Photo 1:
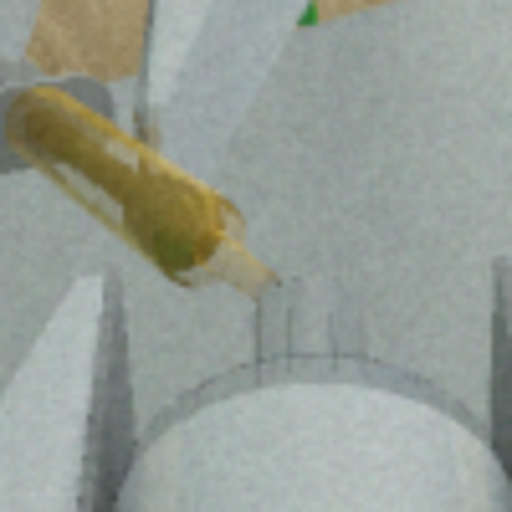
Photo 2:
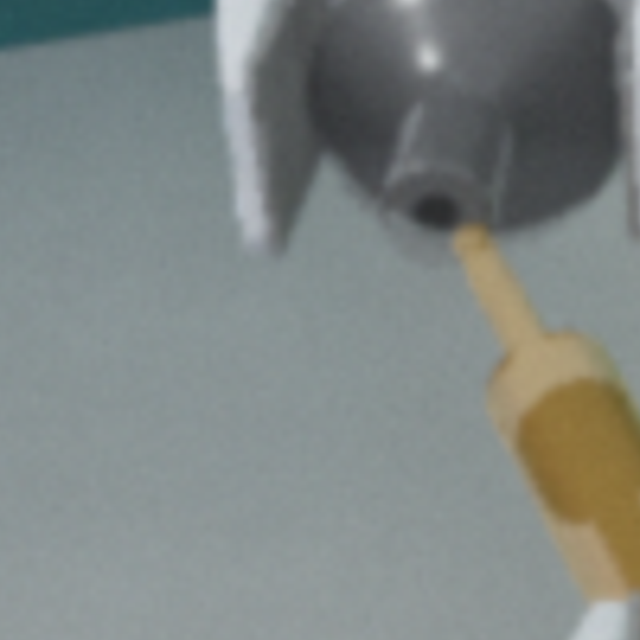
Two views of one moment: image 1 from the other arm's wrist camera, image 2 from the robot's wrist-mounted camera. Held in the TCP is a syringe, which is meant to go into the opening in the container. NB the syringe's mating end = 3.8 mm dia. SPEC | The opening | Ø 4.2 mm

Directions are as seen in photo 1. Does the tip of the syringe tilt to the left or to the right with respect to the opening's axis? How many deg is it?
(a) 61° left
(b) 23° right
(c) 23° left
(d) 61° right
b
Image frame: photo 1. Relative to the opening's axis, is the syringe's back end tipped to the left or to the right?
left
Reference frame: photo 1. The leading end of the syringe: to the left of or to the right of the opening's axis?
left
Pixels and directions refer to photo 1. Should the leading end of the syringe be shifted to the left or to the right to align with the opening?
right
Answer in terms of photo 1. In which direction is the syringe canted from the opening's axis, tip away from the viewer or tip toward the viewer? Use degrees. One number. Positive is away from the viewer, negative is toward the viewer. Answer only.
-17
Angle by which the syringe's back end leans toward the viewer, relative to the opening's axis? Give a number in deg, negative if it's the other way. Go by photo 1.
-17
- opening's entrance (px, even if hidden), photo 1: (309, 317)
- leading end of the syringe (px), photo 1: (270, 291)
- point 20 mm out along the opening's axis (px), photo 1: (305, 194)
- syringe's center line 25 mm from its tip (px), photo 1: (174, 222)
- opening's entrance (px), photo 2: (435, 217)
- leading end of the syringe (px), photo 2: (471, 239)
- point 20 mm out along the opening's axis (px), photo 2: (403, 331)
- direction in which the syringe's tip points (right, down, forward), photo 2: [-0.43, -0.65, 0.63]
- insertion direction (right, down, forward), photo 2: [-0.03, -0.49, 0.87]
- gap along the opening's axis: 0.0043 m
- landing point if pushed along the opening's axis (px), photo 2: (477, 216)
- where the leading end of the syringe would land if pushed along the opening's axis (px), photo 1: (270, 319)
